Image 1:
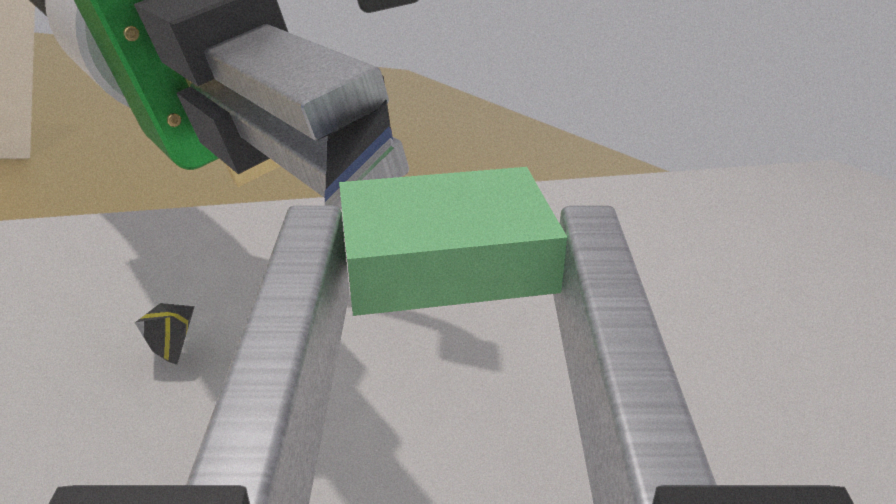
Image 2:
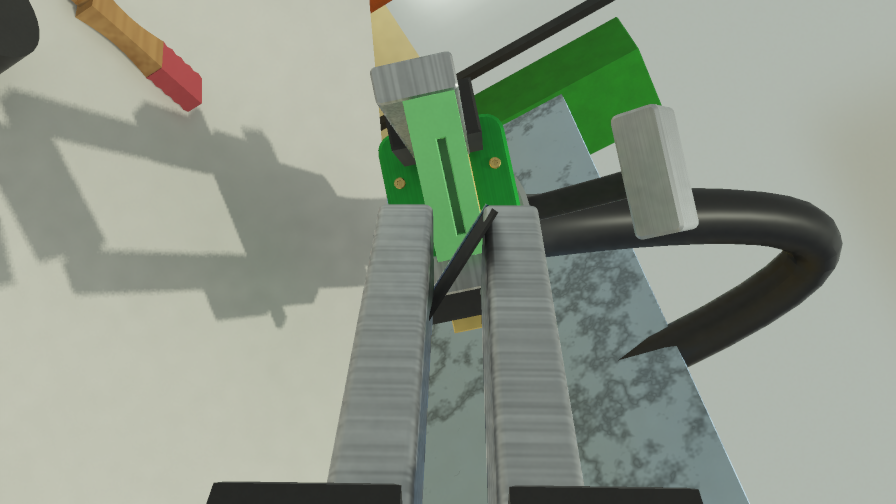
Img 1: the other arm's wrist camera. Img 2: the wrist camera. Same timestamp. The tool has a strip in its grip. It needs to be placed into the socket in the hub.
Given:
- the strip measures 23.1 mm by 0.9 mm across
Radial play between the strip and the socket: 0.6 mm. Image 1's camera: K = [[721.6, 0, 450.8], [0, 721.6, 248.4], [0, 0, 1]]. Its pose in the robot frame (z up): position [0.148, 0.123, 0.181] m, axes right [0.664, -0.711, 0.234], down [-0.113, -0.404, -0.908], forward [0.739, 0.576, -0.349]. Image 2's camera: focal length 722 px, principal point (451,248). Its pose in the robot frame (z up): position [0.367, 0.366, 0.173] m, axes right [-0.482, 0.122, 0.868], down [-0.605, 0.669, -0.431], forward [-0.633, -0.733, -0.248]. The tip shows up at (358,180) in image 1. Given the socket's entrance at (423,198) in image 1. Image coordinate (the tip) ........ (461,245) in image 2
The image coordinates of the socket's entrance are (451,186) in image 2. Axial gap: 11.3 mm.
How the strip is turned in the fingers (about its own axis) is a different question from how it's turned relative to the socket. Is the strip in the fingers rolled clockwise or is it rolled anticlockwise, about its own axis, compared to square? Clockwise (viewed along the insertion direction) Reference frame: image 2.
Clockwise
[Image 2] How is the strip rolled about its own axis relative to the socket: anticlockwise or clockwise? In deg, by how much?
Clockwise, 44°
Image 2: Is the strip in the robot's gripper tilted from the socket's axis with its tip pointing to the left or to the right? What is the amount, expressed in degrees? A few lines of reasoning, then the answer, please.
Tip at (461,245)
30 mm back along its center line: (461,259)
If it were straight, that would be at (460,266)
The difference has a component of 1.3 px to the right
At about 5.13 px/mm, that's 1.3 / 5.13 = 0.3 mm
Its tail end leans asin(0.3 / 30) = 1° that way, so its tip points to the left
Answer: Left, 1°
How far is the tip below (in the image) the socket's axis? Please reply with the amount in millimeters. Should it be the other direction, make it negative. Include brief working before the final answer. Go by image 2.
Tip at (461,245), socket at (451,186)
Gap along the axis ≈ 11.3 mm
Pushed straight in, it lands at (461,239)
Its miss has a component of 53.0 px toward the bottom of the picture
Scale that way ≈ 3.98 px/mm
Offset = 53.0 / 3.98 = 13.3 mm
Answer: +13.3
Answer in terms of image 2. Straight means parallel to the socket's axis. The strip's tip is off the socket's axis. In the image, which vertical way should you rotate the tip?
Up
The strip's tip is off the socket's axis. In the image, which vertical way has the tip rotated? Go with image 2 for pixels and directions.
Down
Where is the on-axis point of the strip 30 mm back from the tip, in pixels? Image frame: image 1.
(355,124)
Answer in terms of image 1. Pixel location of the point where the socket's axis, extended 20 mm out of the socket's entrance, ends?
(411,157)
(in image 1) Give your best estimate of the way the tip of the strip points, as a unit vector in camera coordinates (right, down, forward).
[0.13, 0.57, -0.81]
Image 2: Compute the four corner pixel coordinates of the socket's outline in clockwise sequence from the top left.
(436,139), (445,137), (465,233), (457,235)
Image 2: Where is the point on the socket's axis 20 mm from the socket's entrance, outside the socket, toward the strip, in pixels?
(449,191)
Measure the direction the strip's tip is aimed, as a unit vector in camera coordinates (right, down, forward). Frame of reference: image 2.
[0.01, -0.09, 1.00]
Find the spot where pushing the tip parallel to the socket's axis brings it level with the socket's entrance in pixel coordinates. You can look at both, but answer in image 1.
(362,204)
